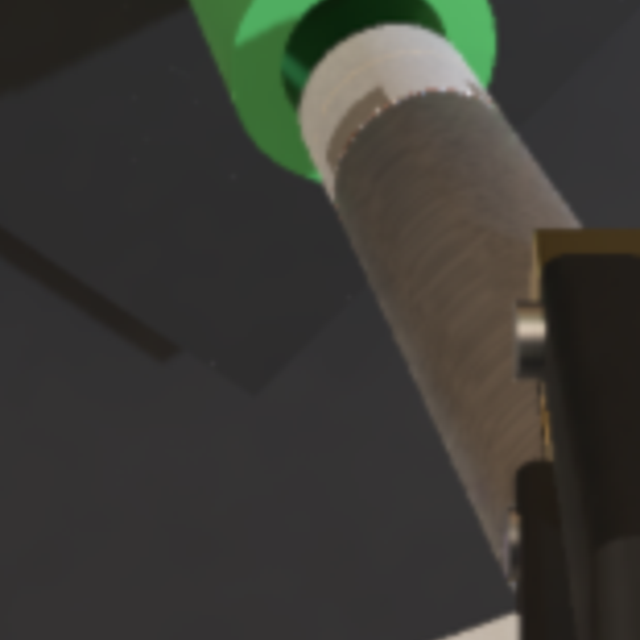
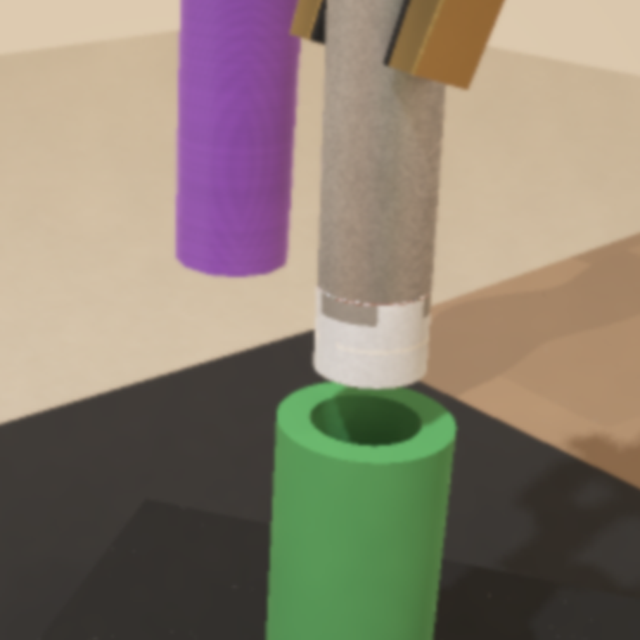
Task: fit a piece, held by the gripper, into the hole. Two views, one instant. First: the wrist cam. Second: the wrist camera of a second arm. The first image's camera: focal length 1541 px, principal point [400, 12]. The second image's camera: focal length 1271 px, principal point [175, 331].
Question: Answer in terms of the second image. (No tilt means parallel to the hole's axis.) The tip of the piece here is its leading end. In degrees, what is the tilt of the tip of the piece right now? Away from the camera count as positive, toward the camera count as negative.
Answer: -2°
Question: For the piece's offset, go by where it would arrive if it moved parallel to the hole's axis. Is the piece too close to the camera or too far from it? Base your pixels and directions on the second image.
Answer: Too far
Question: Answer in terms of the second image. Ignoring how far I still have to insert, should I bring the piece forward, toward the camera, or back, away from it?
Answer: I should bring it forward.
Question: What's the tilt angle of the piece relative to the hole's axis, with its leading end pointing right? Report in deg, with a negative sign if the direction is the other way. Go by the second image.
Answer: 1
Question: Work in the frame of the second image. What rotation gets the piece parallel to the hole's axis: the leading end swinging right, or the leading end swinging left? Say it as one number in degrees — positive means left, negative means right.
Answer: 1
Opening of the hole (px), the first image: [366, 61]
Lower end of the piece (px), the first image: [385, 104]
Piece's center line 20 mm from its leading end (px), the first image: [437, 193]
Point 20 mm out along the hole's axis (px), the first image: [412, 135]
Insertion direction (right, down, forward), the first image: [-0.28, -0.38, 0.88]
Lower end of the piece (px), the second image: [369, 367]
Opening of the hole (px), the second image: [365, 419]
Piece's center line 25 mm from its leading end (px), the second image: [376, 241]
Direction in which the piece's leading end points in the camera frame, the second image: [0.01, 0.93, 0.37]
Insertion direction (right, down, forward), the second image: [-0.01, 0.92, 0.40]
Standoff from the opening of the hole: 1.06 cm
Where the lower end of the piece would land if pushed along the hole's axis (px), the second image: [365, 417]
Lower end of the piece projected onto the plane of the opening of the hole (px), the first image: [362, 66]
